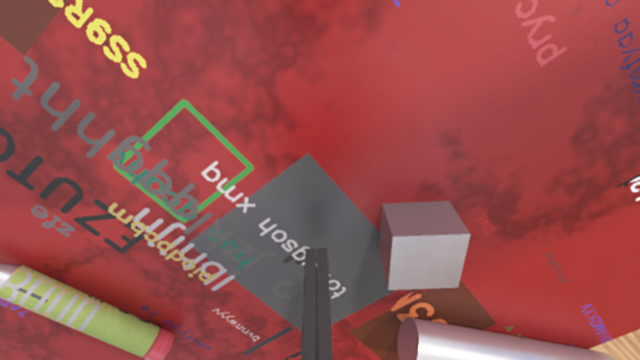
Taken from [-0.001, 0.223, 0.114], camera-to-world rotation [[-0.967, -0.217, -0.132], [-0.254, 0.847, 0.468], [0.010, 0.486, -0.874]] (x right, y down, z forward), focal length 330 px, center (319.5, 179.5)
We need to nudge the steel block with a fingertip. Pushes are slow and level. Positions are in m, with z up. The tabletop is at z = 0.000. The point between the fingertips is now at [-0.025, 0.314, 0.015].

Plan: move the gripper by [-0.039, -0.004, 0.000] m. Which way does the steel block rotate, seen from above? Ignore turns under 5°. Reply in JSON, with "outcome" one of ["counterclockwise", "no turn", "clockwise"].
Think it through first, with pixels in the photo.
The push goes from [316, 265] to [410, 274].
In the photo, it goes mostly right.
The center of mass is at [419, 244]. Projected to the push's height, it's at [422, 251].
The push's line passes below the center of mass.
Pushing right, below the center of mass, turns it counterclockwise.
Answer: {"outcome": "counterclockwise"}

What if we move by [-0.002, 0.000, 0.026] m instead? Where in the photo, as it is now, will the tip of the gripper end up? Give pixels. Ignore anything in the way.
[321, 321]
